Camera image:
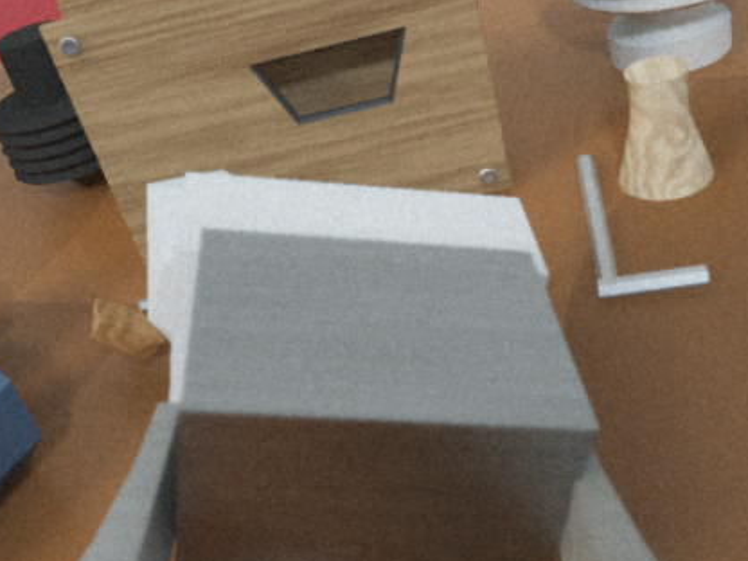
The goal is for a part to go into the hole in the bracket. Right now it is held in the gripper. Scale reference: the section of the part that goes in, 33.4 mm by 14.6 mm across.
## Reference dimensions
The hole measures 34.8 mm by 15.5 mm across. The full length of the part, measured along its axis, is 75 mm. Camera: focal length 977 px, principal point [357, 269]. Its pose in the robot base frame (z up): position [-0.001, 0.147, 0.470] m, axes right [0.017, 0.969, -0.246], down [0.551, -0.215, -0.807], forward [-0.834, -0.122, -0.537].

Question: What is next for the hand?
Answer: Swing the part's rear end 3 degrees left, pivoting on its leading end. Turn it 21 degrees counterclockwise, as seen from its rear end. Move the part 0.6 mm left and 0.5 mm to the far side. Then push it straight in.
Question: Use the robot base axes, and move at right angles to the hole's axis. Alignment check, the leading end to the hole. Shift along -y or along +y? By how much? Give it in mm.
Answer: 0.7 mm -y
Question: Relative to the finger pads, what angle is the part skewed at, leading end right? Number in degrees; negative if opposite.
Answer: -4
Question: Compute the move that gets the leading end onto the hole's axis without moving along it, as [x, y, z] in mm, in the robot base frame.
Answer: [0.0, -0.7, -0.3]
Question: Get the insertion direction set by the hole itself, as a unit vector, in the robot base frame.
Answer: [-1.00, 0.00, 0.00]
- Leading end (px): [339, 210]
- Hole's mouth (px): [336, 80]
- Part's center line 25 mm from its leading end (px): [347, 290]
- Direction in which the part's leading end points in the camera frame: [-0.07, -0.56, 0.82]
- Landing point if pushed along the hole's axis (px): [338, 78]
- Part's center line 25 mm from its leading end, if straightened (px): [339, 288]
